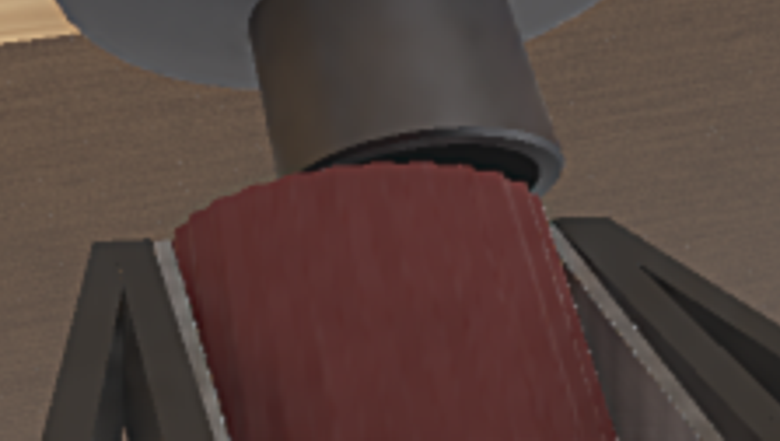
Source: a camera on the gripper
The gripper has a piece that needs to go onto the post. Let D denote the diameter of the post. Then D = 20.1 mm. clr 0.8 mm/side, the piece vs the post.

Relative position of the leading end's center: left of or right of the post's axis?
Left

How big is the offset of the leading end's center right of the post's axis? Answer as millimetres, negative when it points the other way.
-5.5

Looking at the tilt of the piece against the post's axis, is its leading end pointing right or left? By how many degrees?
1° right

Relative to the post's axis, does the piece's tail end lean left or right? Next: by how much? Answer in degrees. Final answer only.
1° left
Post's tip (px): (423, 190)
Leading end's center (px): (353, 234)
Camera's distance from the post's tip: 10.7 cm
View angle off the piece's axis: 73°
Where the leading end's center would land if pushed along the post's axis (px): (346, 204)
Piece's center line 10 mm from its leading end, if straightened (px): (392, 403)
